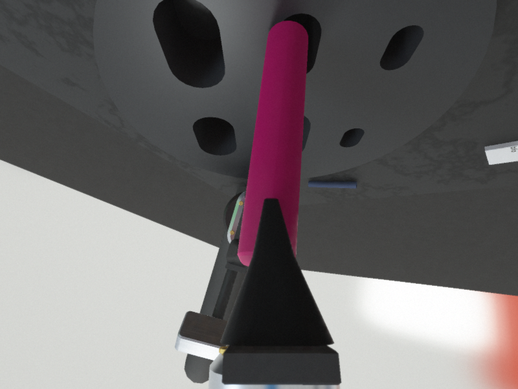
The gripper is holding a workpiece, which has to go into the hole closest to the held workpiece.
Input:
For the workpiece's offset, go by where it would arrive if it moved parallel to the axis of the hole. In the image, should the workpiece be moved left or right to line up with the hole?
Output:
Right
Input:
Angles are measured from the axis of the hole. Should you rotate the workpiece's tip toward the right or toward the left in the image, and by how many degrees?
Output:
Toward the left, 6°
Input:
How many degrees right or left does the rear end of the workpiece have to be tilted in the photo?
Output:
6° right.
